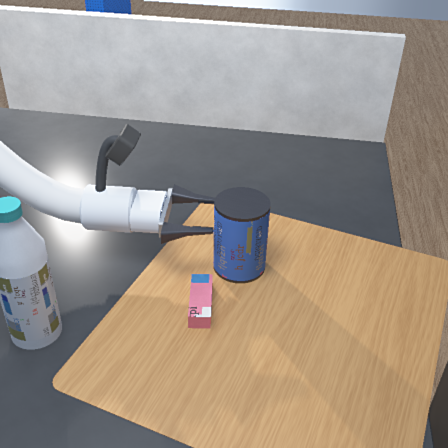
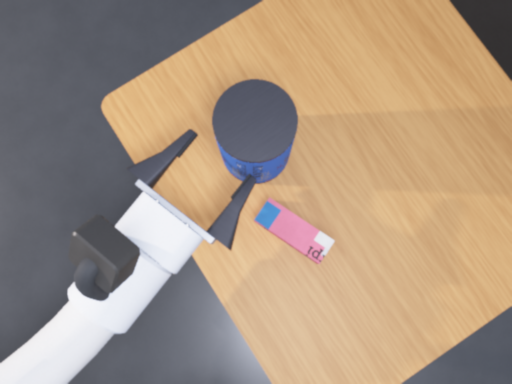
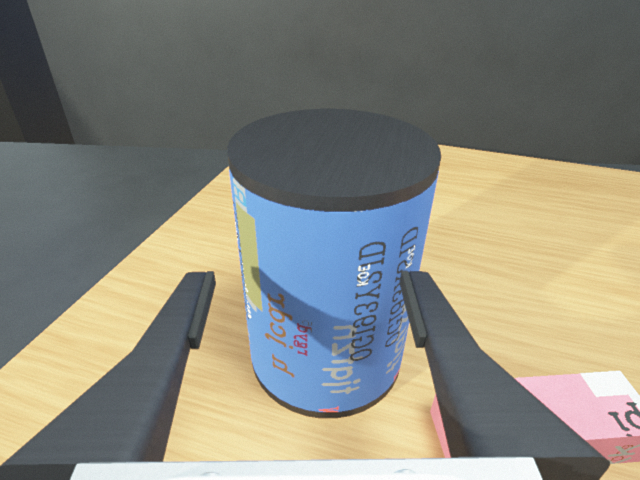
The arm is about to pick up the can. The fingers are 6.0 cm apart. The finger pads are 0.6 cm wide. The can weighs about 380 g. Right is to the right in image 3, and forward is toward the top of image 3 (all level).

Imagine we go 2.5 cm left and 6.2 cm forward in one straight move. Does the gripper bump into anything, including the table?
Yes
